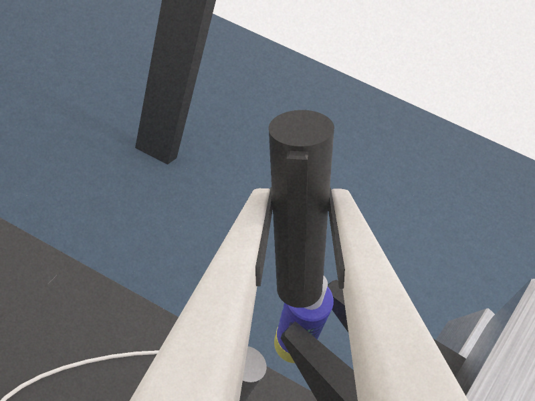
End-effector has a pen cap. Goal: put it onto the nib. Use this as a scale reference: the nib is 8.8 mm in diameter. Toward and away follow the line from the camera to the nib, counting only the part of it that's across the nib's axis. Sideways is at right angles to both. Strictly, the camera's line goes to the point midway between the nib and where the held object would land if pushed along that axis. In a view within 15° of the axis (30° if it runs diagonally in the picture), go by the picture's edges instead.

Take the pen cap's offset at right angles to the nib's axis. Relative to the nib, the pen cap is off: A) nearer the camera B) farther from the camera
A
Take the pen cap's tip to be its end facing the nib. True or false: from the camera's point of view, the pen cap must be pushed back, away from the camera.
True
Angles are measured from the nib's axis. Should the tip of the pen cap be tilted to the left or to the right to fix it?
The tip should be tilted to the left.
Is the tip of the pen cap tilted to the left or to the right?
The tip is tilted to the right.
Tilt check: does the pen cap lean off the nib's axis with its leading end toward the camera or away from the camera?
toward
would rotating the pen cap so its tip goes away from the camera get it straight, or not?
yes
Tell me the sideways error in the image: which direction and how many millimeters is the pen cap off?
Left, 4.2 mm
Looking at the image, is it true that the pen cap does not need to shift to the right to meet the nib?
No
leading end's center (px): (299, 288)
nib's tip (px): (319, 271)
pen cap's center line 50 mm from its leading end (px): (300, 155)
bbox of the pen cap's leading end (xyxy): [277, 270, 322, 308]
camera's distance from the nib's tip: 13.6 cm
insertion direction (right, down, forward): [-0.08, 0.62, 0.78]
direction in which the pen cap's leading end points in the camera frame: [0.05, 0.73, 0.68]
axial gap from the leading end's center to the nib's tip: 1.4 mm
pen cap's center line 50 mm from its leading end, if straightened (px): (332, 180)
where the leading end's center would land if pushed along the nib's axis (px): (298, 290)
